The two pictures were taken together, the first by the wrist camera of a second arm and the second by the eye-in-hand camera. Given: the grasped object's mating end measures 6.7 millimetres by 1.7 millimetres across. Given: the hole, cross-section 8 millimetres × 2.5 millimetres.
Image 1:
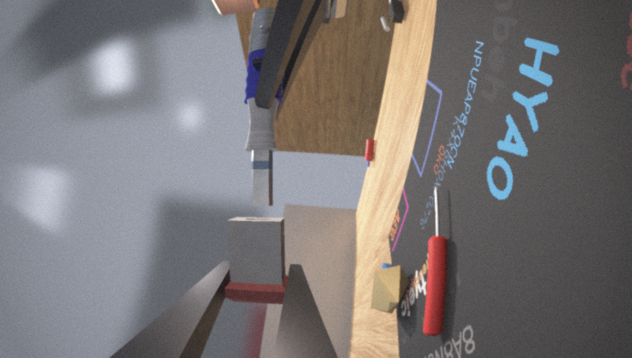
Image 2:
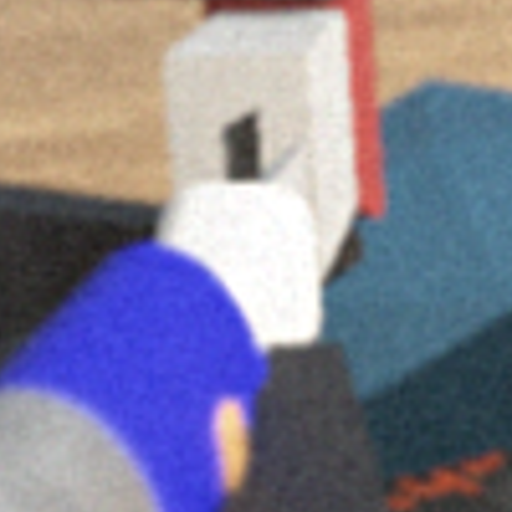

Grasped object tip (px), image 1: [261, 205]
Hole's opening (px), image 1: [256, 219]
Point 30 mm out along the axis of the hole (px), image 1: [258, 116]
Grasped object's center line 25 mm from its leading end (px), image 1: [262, 124]
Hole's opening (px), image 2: [243, 168]
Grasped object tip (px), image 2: [294, 192]
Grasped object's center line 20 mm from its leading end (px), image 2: [225, 292]
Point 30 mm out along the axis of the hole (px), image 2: [126, 321]
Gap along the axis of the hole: 4 mm
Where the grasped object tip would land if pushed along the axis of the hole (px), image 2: [303, 177]
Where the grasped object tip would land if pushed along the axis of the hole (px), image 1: [261, 217]
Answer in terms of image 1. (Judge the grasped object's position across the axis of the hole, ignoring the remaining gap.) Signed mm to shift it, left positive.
1 mm
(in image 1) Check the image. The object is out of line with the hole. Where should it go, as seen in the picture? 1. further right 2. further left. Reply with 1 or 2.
2
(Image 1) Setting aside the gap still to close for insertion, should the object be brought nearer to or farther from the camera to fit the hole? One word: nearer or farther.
nearer
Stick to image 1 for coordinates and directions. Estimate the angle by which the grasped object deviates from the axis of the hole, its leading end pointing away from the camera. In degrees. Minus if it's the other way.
1
